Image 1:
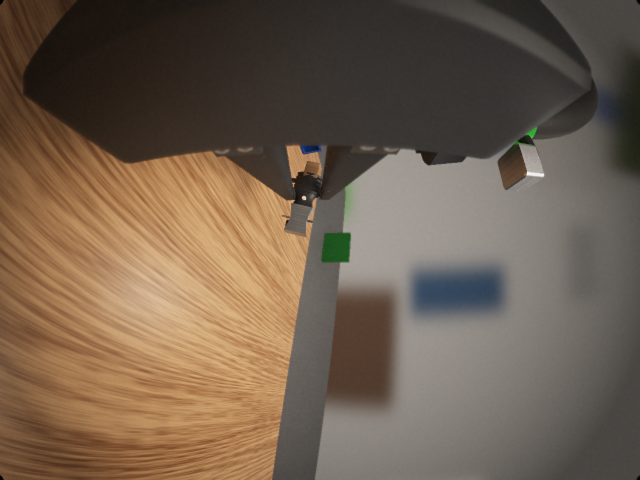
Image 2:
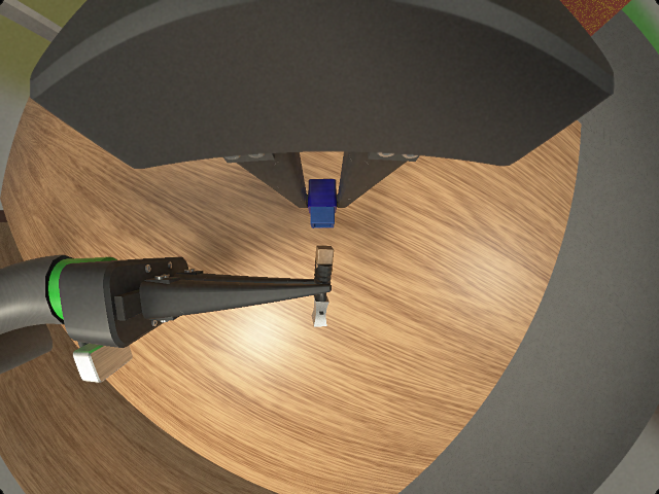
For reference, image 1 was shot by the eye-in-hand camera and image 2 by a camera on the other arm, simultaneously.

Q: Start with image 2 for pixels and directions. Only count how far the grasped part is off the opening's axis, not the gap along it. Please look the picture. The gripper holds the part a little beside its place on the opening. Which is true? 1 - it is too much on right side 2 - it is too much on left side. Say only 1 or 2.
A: 1

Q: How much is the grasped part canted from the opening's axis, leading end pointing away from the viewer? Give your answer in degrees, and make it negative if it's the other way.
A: -21

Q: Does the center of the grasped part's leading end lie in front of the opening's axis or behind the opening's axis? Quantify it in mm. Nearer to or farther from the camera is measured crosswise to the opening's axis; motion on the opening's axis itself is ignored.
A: 0.0 mm
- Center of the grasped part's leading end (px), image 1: [313, 165]
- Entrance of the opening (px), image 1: [310, 148]
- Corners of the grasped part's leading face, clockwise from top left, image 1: [307, 160], [320, 163], [319, 169], [307, 167]
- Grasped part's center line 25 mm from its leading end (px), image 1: [305, 195]
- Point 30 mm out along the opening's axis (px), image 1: [316, 184]
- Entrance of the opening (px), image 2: [322, 225]
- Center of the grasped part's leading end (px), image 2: [325, 247]
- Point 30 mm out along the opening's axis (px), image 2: [322, 272]
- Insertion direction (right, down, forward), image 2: [-0.01, -0.99, 0.14]
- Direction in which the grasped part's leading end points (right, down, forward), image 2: [0.09, -0.97, -0.23]
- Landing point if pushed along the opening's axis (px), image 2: [324, 225]
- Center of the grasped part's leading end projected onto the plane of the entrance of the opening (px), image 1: [311, 149]

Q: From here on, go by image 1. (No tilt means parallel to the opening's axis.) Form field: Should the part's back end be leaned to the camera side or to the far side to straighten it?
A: The back end should be leaned 4° to the far side.

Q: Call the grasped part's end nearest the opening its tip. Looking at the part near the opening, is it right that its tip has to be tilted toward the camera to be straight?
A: Yes
